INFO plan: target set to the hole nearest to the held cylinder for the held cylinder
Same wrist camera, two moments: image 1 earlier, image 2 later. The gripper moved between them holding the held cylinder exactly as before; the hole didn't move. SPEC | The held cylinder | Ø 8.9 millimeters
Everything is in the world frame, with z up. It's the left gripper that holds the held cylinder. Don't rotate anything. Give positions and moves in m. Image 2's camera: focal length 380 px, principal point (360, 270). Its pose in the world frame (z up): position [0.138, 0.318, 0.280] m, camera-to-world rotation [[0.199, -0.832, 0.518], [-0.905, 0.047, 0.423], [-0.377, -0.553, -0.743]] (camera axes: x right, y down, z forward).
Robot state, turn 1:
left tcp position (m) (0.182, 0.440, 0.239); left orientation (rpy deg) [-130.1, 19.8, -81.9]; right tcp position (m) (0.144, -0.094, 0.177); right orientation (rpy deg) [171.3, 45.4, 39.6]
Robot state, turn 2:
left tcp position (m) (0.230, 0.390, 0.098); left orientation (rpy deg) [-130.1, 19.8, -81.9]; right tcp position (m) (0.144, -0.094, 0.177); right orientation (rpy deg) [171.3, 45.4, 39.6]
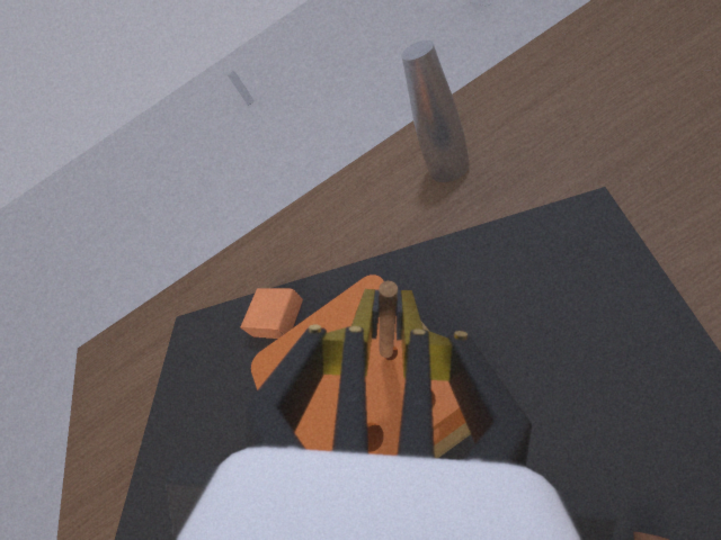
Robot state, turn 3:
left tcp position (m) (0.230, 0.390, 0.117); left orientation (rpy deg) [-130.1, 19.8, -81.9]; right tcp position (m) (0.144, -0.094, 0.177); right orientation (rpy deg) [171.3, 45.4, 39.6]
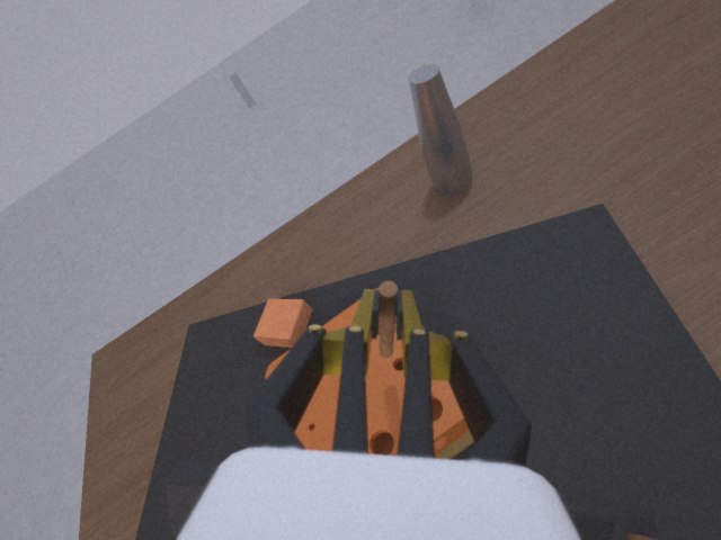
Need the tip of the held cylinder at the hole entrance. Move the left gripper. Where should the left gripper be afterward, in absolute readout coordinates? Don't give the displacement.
(0.232, 0.390, 0.089)
